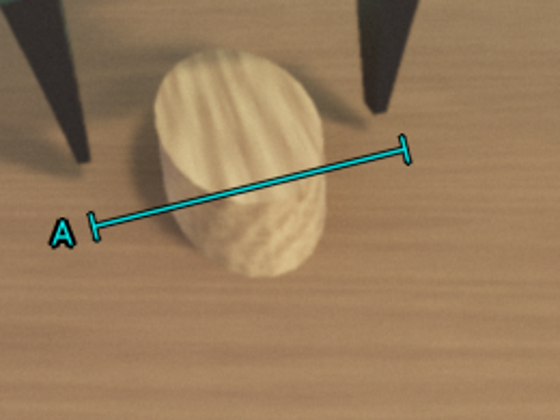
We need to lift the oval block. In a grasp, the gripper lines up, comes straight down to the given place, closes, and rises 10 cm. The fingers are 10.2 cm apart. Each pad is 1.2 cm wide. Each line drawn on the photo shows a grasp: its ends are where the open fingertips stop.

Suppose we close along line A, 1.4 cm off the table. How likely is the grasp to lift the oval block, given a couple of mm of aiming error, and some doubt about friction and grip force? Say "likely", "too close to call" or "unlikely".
likely
